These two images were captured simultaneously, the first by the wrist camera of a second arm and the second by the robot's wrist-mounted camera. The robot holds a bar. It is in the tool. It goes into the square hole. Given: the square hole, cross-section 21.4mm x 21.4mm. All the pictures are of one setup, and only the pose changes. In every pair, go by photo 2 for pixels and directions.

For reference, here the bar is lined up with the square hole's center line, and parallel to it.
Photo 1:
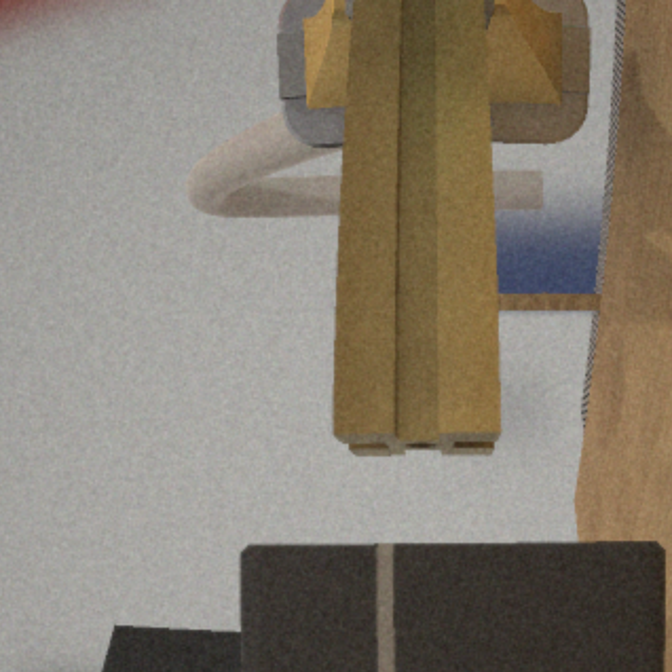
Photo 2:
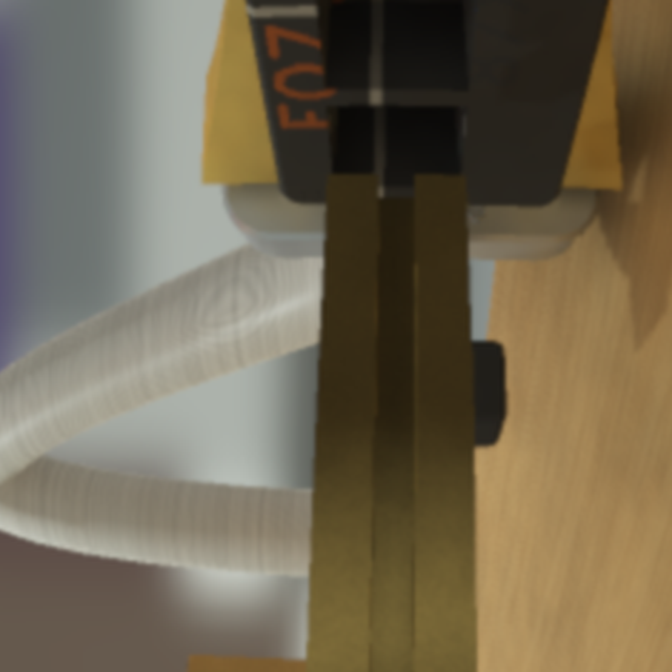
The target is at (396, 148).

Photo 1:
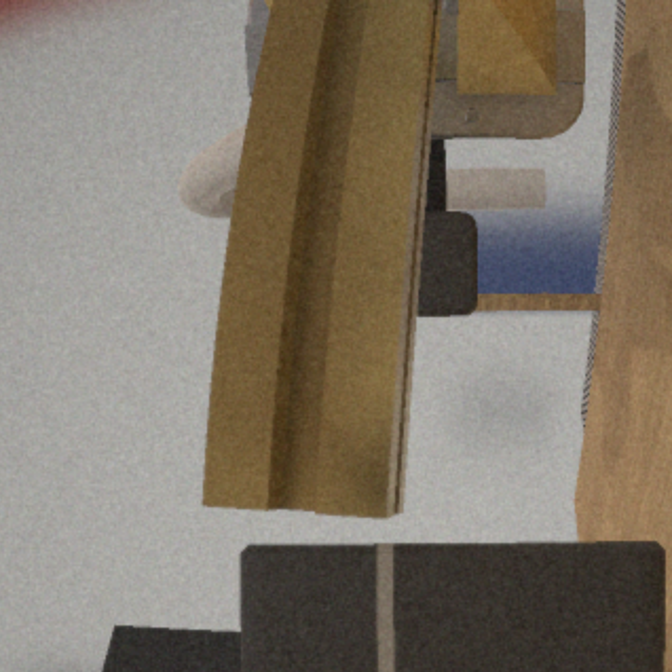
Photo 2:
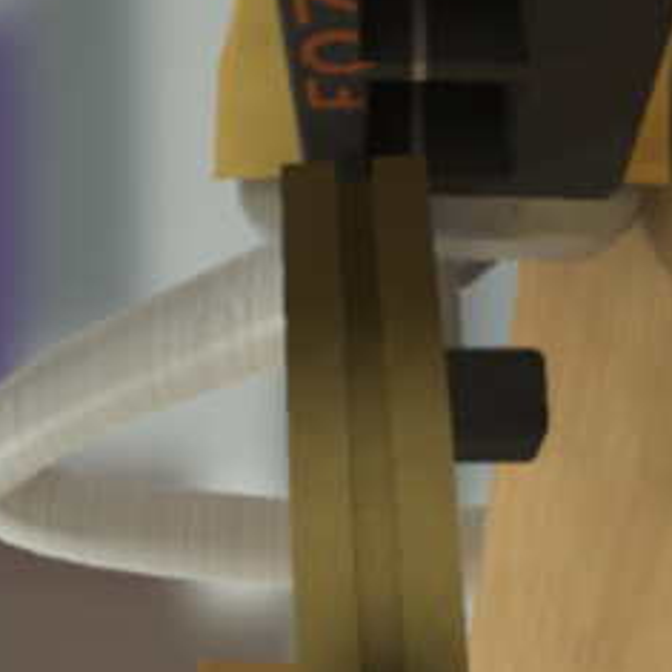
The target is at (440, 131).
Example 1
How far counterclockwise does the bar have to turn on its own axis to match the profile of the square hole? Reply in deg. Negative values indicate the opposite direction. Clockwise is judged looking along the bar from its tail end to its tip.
1
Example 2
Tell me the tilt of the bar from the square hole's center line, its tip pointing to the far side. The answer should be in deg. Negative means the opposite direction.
-5
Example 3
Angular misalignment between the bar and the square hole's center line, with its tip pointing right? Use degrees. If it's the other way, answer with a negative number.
-4
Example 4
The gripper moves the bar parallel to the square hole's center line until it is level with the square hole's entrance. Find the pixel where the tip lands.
(355, 174)
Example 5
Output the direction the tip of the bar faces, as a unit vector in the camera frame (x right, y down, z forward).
[-0.05, -0.97, 0.23]

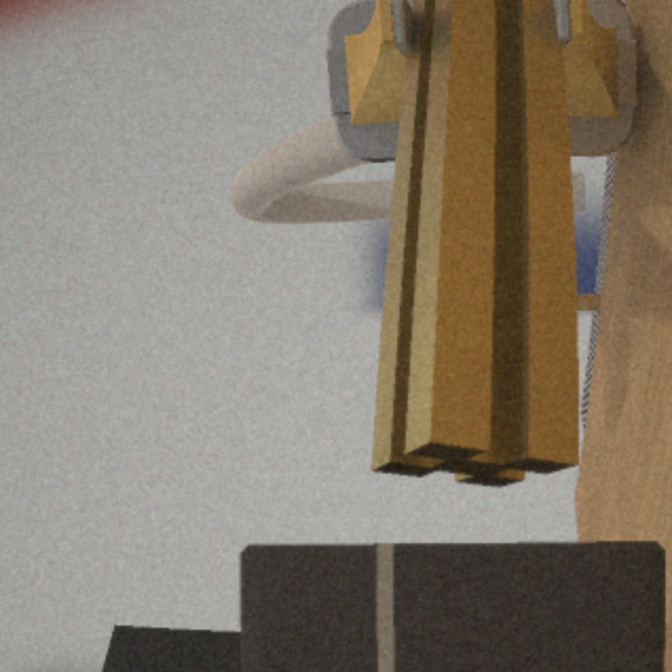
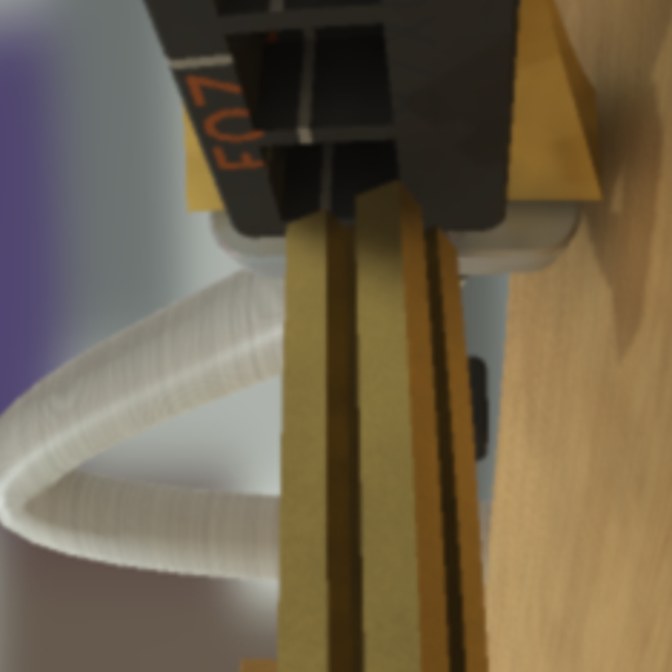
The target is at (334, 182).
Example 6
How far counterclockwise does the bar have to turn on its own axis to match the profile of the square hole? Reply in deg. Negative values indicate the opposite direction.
-26
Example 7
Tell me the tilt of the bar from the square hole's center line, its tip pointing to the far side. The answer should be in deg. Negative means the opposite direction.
5
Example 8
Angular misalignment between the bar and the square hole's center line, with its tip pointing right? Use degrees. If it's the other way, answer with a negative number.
-2
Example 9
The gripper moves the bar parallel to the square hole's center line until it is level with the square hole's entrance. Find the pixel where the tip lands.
(374, 188)
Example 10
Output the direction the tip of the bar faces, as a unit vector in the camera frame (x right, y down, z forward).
[-0.02, -0.92, 0.40]

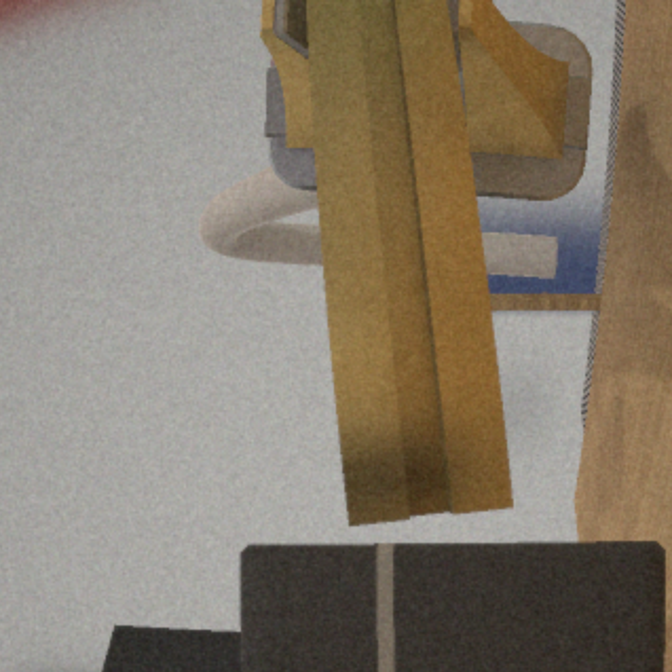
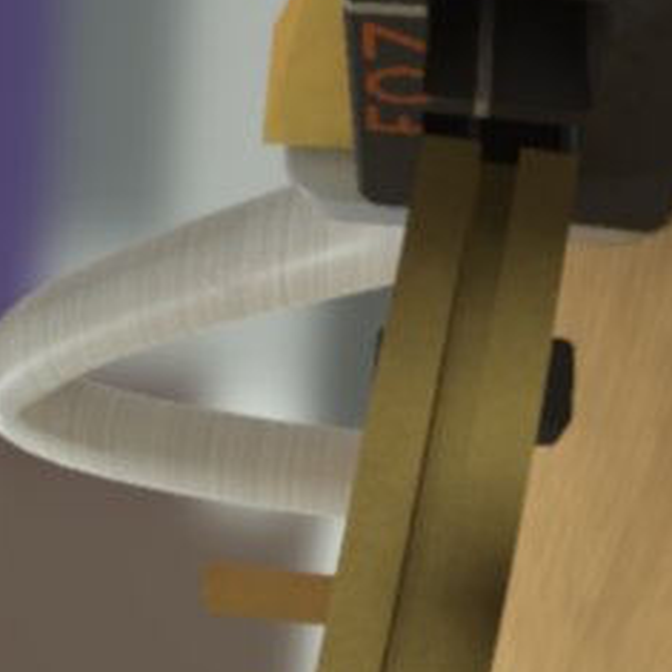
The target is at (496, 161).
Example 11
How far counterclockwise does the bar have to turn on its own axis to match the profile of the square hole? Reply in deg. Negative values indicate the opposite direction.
-6
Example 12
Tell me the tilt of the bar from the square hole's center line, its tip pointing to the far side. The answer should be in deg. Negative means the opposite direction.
-6
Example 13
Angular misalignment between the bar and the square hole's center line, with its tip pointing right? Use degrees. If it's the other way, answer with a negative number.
6
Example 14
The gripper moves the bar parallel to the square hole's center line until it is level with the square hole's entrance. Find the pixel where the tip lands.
(502, 154)
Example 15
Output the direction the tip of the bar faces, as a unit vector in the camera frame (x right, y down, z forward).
[0.20, -0.98, 0.10]

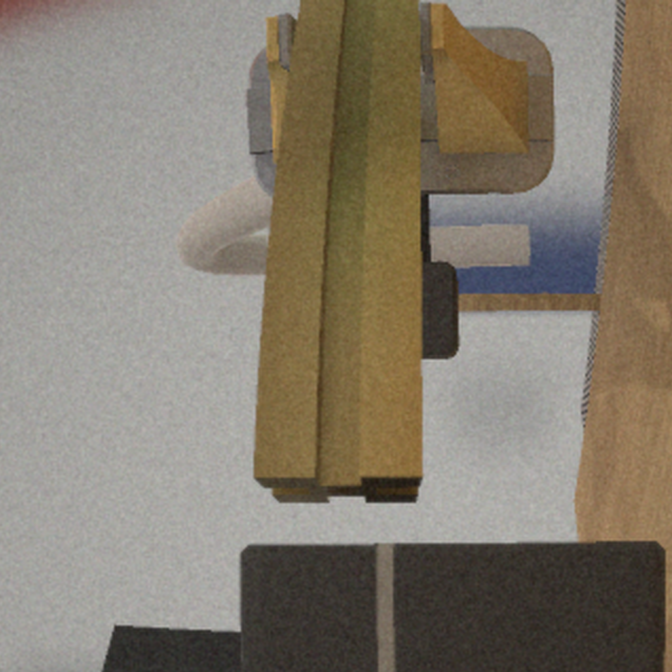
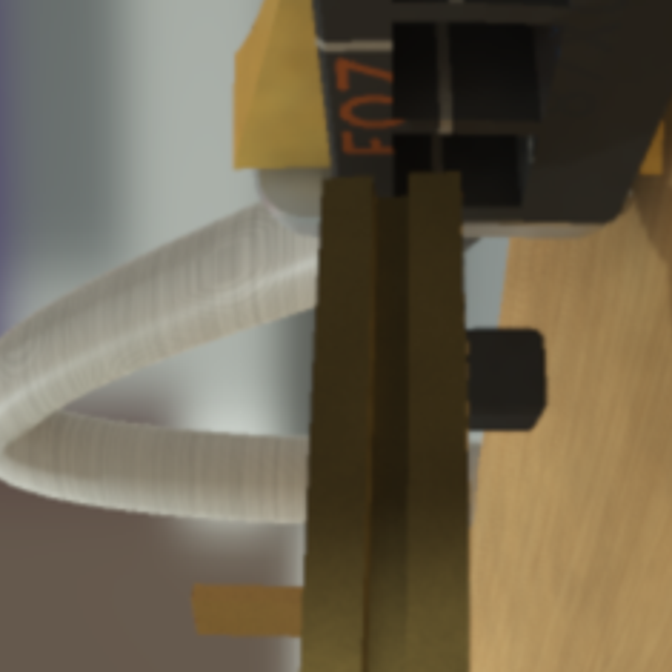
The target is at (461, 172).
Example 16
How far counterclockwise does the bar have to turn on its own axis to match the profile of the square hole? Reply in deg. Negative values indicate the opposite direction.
-5
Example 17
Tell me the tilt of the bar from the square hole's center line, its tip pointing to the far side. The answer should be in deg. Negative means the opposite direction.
5
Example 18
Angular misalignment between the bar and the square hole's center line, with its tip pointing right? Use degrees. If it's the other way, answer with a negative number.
0
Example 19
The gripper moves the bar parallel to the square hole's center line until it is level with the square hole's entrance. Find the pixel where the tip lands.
(396, 175)
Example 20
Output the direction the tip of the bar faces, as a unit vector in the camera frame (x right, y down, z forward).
[0.02, -0.95, 0.31]

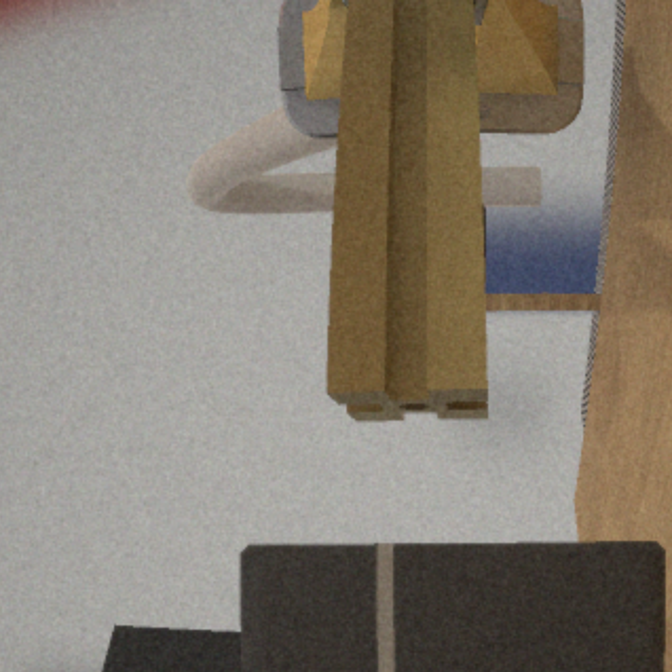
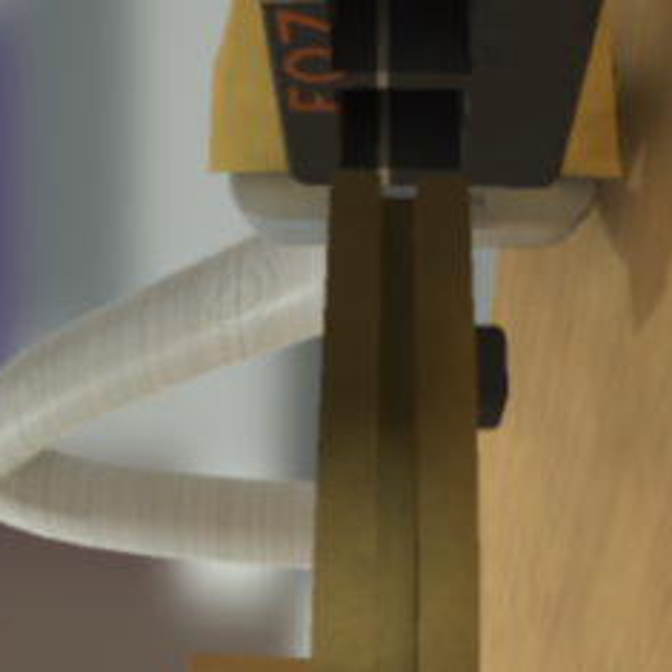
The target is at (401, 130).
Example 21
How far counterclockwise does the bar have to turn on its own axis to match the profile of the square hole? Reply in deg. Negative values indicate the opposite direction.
3
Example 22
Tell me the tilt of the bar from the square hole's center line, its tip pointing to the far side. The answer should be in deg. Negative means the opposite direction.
0
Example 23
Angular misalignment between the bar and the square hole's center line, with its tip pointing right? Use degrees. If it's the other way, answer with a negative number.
0
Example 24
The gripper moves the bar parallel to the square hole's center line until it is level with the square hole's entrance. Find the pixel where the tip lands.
(396, 122)
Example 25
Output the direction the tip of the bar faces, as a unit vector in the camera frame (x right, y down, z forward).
[0.02, -0.95, 0.31]
